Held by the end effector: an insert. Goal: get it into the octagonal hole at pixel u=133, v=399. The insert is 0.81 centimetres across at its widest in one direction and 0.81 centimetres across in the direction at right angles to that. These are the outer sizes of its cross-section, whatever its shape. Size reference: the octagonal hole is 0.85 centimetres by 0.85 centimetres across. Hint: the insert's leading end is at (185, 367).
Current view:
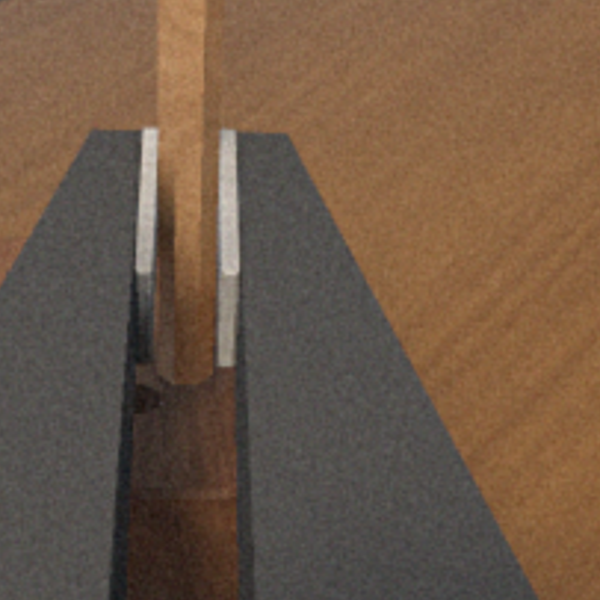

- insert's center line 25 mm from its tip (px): (187, 240)
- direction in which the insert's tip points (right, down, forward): [-0.02, 0.88, 0.47]
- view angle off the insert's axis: 45 degrees
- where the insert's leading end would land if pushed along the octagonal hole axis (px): (185, 392)

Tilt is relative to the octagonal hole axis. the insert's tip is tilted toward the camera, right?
no

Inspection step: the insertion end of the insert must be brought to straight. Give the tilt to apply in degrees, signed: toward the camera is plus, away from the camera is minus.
14°

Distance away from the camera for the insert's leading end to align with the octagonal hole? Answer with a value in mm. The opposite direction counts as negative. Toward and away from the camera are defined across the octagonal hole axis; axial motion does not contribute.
-2.1

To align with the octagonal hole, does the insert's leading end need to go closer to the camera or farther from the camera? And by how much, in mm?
2.1 mm closer

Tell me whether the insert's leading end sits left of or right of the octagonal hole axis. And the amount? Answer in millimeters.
7.8 mm right

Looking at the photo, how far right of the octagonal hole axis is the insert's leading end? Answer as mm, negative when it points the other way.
7.8
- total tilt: 14 degrees
